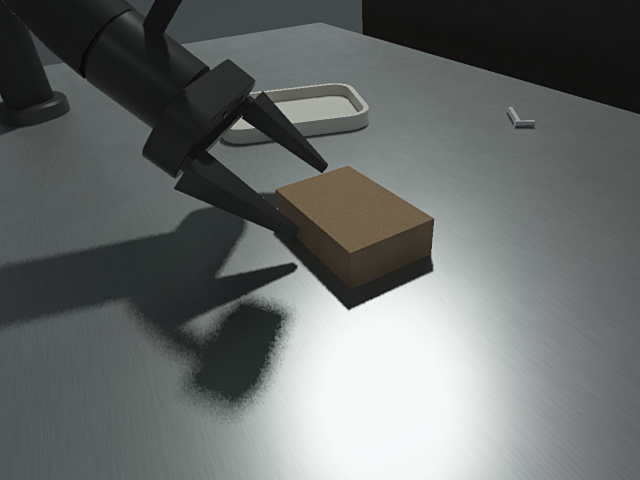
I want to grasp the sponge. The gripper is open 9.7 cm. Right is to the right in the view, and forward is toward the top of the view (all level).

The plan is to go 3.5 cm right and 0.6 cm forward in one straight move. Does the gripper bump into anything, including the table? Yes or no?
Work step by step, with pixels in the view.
Path of the gripper's tip: (312, 197) to (356, 191)
Height above the table: 1.9 cm to 1.9 cm
After 0.7 cm, a finger hits the sponge at (310, 227).
Answer: Yes
